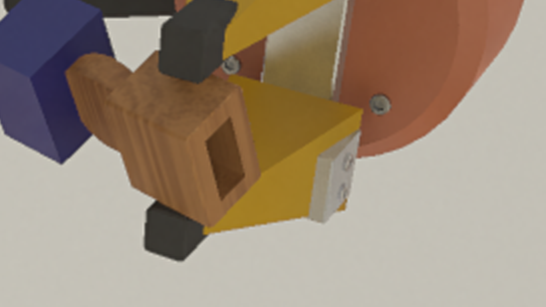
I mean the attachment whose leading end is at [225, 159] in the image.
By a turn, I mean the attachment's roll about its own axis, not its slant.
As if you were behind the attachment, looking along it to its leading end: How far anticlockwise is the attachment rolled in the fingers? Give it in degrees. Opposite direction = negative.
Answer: -24
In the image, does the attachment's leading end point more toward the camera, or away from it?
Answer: Toward
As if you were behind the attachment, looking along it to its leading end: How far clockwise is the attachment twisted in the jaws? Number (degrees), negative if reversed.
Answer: 24
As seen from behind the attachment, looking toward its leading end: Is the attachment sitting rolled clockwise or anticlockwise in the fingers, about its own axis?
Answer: Clockwise
